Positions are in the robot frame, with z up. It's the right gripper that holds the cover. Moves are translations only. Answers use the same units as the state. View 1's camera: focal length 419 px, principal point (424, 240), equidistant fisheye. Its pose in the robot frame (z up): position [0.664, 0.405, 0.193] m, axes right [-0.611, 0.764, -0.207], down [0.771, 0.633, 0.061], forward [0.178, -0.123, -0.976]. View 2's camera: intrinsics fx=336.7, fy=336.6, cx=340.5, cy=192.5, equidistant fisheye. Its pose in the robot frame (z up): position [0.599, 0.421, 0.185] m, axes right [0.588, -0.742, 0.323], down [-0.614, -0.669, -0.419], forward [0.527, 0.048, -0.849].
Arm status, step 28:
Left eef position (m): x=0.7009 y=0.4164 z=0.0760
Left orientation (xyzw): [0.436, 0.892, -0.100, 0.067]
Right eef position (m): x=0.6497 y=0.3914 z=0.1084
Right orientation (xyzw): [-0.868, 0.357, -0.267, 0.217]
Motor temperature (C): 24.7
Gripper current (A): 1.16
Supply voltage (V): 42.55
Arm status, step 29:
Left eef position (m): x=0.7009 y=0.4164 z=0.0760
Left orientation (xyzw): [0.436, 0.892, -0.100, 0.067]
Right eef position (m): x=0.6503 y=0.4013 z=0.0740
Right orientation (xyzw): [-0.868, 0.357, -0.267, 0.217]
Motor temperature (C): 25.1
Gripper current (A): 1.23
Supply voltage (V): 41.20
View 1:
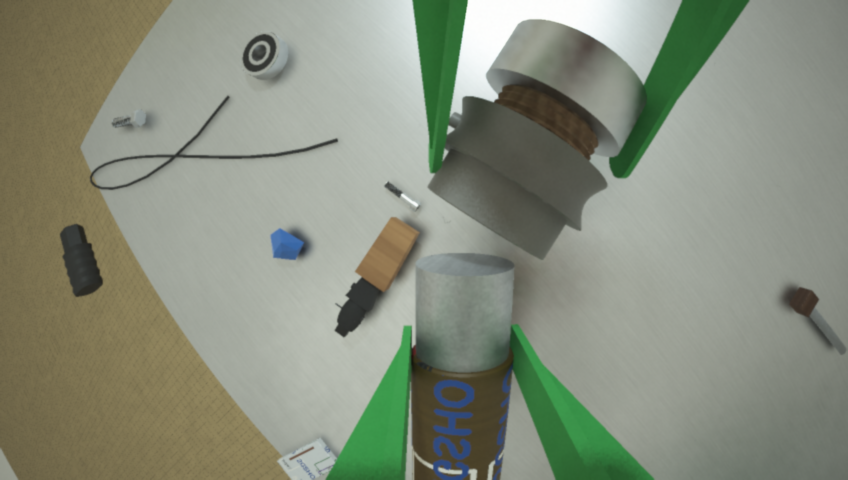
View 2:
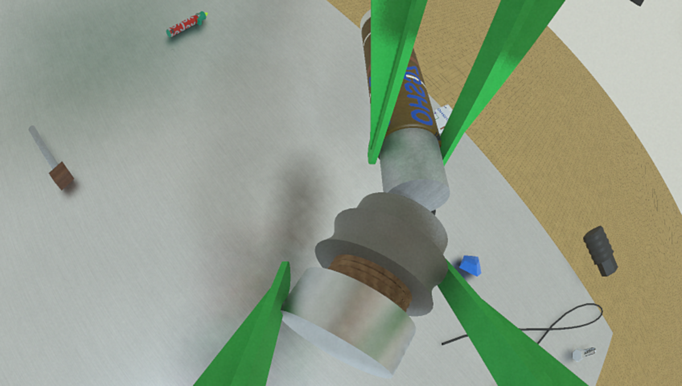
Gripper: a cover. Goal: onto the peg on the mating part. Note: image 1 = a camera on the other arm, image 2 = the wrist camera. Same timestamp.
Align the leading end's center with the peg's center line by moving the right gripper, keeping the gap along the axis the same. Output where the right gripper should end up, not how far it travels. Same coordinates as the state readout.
x=0.6536 y=0.3981 z=0.0800
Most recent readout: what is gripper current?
1.23 A
